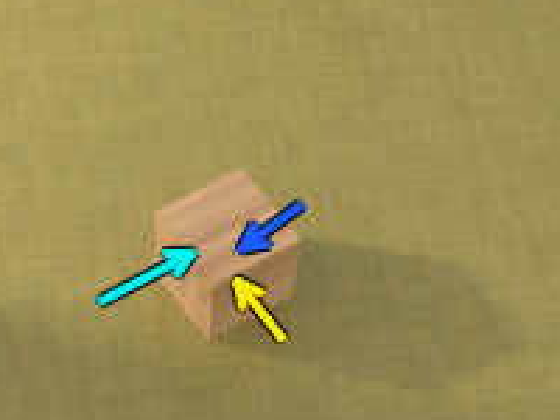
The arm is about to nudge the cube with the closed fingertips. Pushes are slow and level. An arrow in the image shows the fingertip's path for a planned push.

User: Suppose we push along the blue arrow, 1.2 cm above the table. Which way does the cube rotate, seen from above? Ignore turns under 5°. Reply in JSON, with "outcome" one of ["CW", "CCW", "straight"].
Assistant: {"outcome": "straight"}
